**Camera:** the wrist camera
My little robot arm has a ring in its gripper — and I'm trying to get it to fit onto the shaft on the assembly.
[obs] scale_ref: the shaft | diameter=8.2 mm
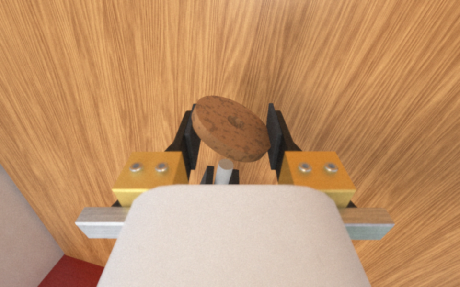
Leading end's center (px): (230, 130)
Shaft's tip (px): (226, 164)
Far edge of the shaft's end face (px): (227, 159)
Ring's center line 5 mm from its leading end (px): (235, 123)
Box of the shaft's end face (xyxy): [218, 158, 233, 169]
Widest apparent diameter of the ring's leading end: 83 px
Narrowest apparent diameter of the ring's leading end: 44 px
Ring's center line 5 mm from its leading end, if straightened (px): (232, 122)
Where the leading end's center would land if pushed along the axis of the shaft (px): (222, 160)
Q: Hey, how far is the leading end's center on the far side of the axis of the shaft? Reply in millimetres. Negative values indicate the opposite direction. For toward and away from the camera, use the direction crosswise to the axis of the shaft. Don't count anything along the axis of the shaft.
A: +1.8
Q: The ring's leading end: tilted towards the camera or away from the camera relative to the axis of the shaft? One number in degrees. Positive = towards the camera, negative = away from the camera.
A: +3
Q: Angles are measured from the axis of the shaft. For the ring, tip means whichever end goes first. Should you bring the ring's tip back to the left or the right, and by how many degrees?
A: The right, 16°
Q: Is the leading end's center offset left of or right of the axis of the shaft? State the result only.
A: Left
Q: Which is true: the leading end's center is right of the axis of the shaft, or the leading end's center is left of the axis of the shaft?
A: Left
